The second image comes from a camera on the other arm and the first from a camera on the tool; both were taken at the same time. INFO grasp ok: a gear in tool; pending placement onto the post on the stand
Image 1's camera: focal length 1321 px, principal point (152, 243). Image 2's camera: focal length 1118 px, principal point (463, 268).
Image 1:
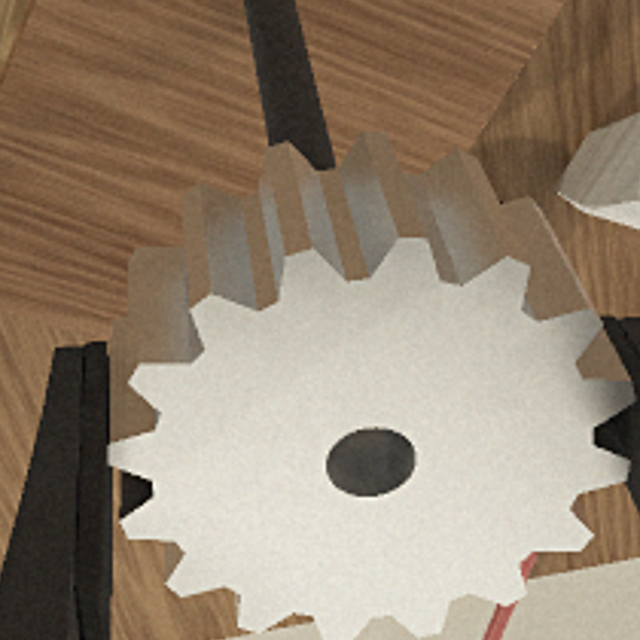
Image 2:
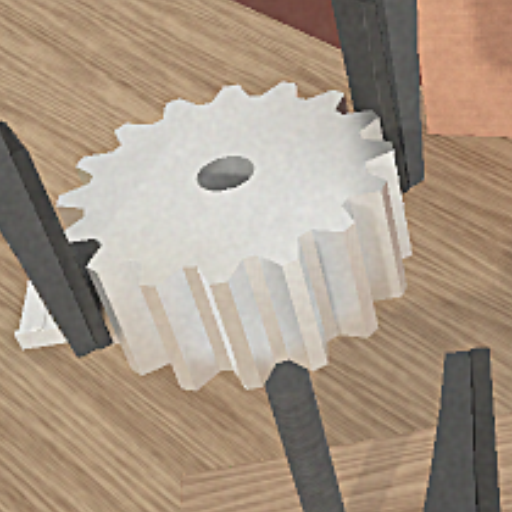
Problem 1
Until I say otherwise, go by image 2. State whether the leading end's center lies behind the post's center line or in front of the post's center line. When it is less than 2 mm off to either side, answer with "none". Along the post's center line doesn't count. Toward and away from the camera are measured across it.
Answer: none
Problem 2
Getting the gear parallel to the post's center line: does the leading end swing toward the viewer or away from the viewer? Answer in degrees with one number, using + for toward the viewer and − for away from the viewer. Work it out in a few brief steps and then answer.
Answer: If it were straight, the gear would be seen about 47° from end-on
It's seen about 51° from end-on
Its tail end leans 51 - 47 = 4° away from the viewer, so its leading end points toward the viewer
Answer: -4
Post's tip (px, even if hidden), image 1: (313, 210)
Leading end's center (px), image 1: (341, 338)
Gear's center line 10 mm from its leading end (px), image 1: (355, 397)
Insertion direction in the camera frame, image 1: [-0.02, -0.58, 0.82]
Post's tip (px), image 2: (285, 376)
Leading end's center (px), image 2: (257, 275)
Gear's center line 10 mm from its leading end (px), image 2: (241, 225)
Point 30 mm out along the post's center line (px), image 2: (249, 249)
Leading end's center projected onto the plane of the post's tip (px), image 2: (286, 376)
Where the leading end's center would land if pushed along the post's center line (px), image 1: (313, 210)
